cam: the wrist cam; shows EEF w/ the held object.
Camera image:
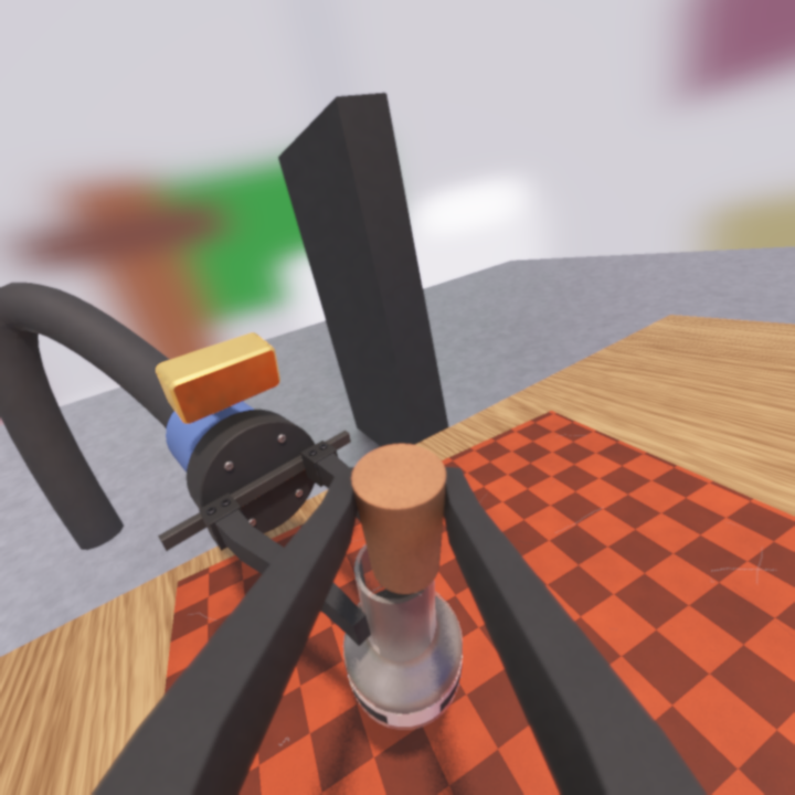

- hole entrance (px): (394, 564)
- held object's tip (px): (405, 561)
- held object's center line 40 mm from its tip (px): (398, 477)
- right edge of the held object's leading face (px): (439, 557)
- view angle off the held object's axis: 36.3°
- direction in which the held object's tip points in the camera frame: [0.06, 0.86, 0.51]
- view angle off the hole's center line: 33.8°
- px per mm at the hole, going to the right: 2.7
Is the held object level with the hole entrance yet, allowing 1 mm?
no
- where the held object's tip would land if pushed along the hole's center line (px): (406, 575)
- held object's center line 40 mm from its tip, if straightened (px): (399, 480)
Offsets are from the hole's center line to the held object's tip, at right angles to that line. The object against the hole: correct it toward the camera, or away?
away
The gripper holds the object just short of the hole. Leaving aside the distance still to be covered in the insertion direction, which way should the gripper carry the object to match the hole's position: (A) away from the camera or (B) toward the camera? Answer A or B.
A
